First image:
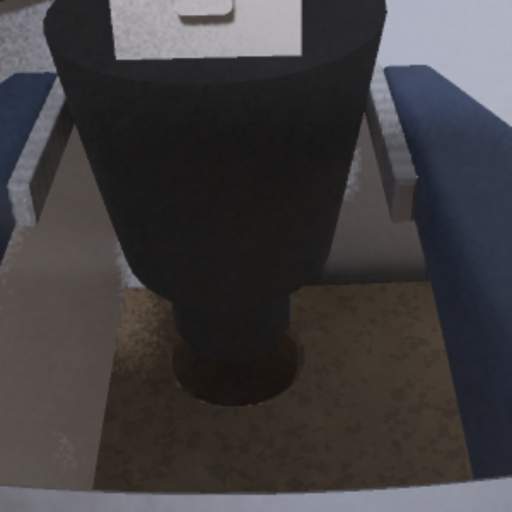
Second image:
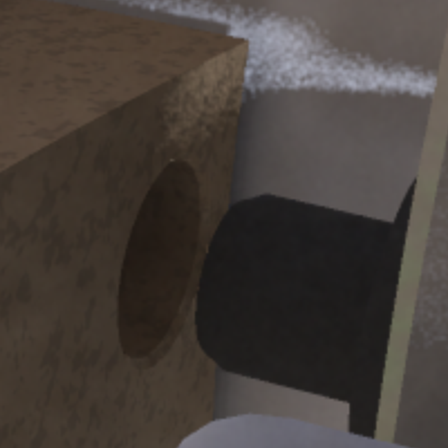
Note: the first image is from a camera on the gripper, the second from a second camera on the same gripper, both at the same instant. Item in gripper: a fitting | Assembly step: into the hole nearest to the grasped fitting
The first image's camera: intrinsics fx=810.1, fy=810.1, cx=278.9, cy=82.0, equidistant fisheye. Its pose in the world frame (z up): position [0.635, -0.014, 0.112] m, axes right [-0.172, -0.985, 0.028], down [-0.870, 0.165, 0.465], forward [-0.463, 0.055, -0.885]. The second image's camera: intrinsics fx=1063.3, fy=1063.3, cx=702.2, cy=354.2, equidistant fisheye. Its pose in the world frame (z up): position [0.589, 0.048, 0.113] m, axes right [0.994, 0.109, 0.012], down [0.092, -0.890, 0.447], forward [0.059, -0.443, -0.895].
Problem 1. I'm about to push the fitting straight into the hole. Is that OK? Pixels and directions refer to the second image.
Yes. It's lined up and straight, so slide it straight in.
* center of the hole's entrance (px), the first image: (235, 355)
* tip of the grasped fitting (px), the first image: (233, 326)
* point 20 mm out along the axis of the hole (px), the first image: (229, 261)
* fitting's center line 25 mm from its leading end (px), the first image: (224, 196)
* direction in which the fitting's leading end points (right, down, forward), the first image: [0.01, 0.89, 0.47]
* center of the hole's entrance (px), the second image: (167, 261)
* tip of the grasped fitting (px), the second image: (226, 277)
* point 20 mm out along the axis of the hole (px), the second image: (351, 308)
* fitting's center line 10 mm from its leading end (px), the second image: (319, 300)
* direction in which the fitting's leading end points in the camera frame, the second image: [-0.96, -0.23, -0.13]
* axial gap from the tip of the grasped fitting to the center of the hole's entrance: 0.0067 m
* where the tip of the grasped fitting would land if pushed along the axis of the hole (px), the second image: (166, 262)
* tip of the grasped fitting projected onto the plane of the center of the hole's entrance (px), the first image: (235, 355)
